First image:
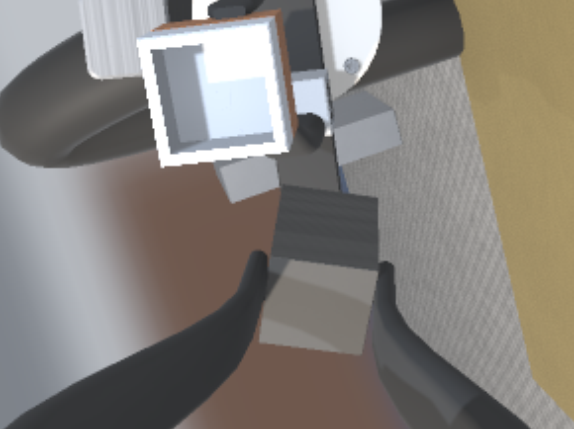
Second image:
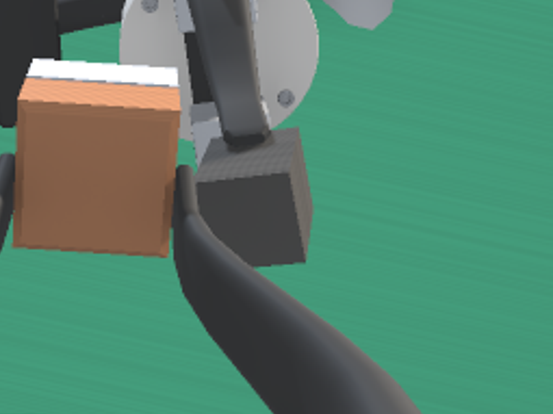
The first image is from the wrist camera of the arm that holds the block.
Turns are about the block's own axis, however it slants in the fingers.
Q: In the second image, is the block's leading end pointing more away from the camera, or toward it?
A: toward
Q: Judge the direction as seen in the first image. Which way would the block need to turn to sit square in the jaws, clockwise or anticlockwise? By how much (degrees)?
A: anticlockwise, 4°
